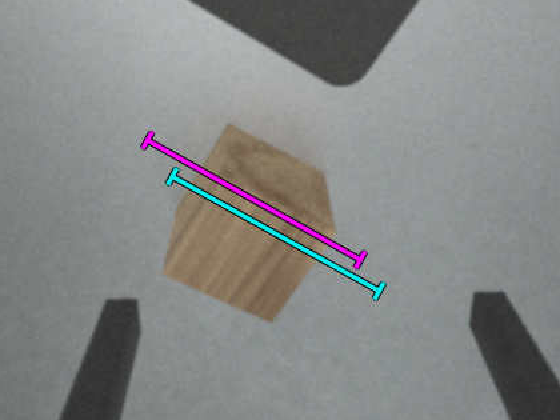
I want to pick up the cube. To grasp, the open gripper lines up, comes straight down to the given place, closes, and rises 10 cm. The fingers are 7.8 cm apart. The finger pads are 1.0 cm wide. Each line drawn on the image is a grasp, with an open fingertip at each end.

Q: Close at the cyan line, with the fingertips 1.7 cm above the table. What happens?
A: It's held firmly, and lifts cleanly.
